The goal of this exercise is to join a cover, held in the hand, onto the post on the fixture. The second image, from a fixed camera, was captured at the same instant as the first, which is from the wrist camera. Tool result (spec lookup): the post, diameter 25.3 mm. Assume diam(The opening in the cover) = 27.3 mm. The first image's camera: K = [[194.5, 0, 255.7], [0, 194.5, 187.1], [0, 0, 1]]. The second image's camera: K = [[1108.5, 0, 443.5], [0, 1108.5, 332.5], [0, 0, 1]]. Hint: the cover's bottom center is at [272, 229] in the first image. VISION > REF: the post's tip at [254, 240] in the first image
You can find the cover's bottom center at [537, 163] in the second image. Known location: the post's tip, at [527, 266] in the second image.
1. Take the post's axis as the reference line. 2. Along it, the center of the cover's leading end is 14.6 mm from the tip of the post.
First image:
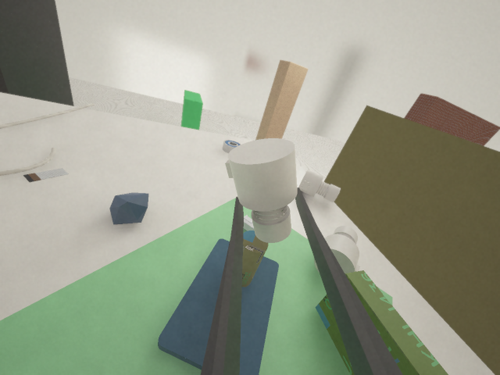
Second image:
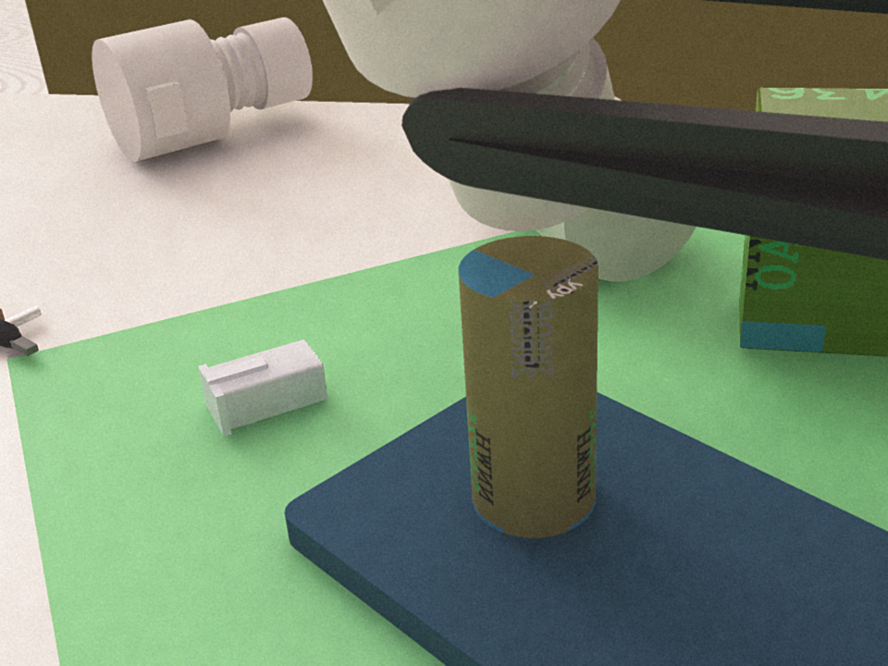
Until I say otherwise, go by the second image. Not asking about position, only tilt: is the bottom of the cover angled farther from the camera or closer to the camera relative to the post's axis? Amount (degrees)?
Farther, 23 degrees
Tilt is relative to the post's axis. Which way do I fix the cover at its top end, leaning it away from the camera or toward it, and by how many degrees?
Away from the camera, 23°
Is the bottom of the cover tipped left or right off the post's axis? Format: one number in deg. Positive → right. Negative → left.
12
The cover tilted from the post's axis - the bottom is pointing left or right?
Right
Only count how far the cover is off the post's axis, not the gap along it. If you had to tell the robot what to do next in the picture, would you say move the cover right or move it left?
I'd say move it left.
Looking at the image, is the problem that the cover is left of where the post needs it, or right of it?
It's right of it.
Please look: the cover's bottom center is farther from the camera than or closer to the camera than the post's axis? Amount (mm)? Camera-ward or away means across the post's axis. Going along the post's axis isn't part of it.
Farther, 13 mm
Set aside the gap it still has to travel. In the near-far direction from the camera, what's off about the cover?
It's too far from the camera.
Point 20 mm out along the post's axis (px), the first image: [261, 224]
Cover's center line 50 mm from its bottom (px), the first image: [265, 179]
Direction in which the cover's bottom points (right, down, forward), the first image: [0.16, 0.84, 0.51]
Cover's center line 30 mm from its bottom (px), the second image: [496, 37]
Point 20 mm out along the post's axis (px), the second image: [525, 163]
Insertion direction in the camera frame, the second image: [0.06, 0.85, 0.52]
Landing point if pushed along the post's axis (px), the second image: [539, 235]
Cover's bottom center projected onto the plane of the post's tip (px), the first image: [267, 240]
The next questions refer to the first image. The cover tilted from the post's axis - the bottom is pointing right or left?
Right
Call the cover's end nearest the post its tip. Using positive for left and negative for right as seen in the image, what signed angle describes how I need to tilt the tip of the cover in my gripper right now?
24°
